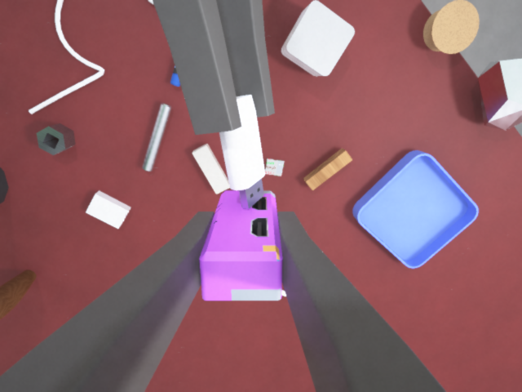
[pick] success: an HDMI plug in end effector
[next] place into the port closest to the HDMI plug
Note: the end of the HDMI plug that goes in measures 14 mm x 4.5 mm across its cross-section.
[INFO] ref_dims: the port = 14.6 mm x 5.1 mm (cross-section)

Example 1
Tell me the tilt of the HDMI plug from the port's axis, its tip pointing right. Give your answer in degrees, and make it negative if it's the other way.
+9
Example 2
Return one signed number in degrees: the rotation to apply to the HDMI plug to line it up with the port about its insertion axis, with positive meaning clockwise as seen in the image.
-27
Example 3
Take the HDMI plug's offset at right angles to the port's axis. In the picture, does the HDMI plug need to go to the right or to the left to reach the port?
It needs to go to the right.
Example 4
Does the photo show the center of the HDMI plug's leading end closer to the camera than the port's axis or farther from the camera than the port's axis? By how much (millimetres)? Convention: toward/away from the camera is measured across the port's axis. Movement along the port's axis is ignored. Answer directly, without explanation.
1.3 mm closer
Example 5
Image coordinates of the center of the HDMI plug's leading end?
[252, 202]
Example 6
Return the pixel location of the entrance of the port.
[259, 203]
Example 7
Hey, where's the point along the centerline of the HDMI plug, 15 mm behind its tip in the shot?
[246, 167]
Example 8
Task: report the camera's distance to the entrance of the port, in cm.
13.4 cm
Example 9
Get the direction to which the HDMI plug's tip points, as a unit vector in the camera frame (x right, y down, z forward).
[0.15, 0.92, 0.36]
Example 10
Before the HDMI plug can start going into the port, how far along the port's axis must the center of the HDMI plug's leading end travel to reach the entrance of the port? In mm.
1.1 mm
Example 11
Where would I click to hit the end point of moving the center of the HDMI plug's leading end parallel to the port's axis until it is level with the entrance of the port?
[252, 204]
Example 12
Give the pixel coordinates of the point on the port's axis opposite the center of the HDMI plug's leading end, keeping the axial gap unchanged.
[259, 200]
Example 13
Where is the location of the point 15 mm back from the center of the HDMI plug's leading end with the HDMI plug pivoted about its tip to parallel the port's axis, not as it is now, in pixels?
[251, 166]
